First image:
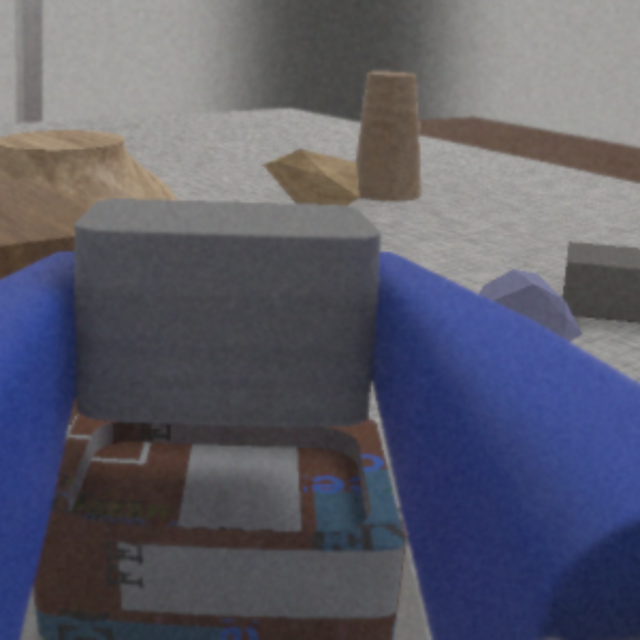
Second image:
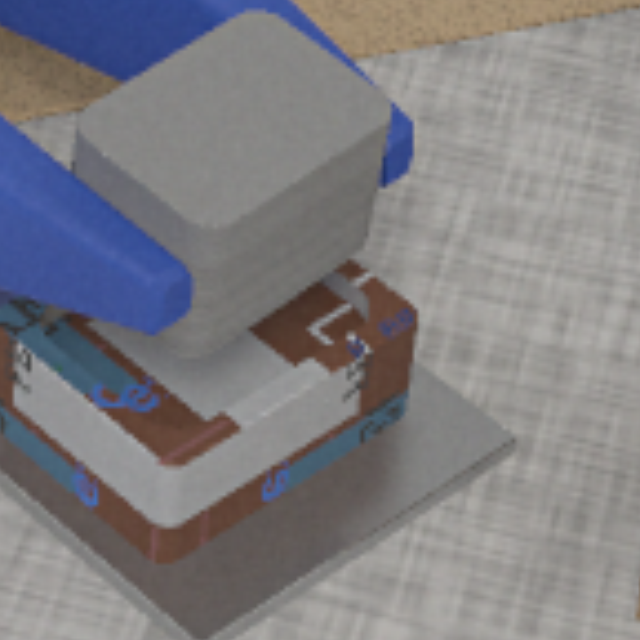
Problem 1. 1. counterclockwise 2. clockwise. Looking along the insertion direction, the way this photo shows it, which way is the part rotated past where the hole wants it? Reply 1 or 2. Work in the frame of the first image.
1

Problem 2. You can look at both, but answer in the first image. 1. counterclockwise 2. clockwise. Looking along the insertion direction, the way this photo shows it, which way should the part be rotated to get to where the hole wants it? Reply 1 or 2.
2

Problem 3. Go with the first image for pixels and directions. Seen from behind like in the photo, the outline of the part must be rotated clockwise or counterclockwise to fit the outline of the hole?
clockwise

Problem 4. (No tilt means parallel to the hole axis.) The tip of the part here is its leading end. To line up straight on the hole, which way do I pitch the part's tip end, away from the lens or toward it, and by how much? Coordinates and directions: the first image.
Away from the lens, 4°

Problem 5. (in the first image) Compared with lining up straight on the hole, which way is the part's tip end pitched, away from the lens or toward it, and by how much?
Toward the lens, 4°
